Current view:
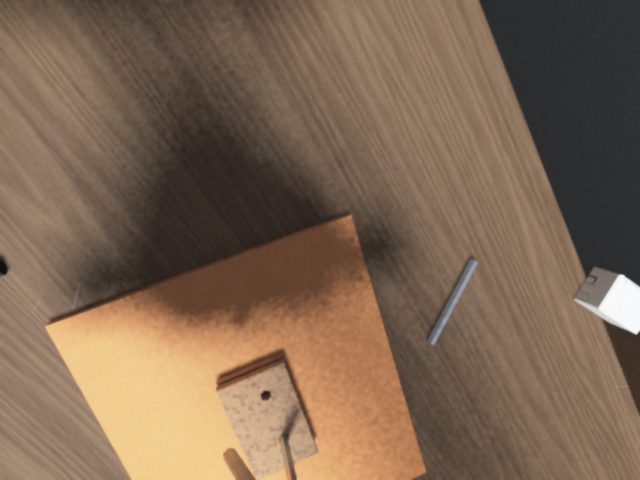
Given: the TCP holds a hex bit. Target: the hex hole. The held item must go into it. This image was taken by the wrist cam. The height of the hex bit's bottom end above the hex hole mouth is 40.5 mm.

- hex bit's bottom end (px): [229, 453]
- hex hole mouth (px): [266, 395]
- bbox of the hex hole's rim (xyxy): [260, 391, 271, 400]
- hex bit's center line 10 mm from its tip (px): [240, 471]
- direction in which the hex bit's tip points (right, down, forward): [-0.51, 0.01, 0.86]
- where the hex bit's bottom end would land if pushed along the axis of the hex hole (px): [228, 378]
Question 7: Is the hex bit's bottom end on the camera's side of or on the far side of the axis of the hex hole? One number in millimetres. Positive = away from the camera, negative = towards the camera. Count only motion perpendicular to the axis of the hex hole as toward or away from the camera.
-10.6
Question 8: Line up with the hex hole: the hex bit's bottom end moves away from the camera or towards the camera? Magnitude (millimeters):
away, 10.6 mm
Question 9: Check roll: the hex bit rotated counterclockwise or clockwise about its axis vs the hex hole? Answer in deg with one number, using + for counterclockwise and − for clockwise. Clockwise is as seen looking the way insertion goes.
-15
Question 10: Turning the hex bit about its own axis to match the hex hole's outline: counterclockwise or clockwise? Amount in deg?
counterclockwise, 15 degrees
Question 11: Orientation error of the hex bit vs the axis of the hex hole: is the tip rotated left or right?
left
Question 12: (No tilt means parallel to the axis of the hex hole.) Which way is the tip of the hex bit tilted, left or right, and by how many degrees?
Left, 18 degrees
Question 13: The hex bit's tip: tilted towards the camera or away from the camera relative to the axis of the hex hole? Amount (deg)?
away, 10 degrees
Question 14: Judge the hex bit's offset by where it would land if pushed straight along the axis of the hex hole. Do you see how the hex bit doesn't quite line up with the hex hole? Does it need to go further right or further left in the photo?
It needs to go further right.
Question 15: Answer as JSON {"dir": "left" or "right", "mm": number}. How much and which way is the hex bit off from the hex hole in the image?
{"dir": "left", "mm": 14.3}
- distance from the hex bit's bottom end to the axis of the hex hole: 17.8 mm
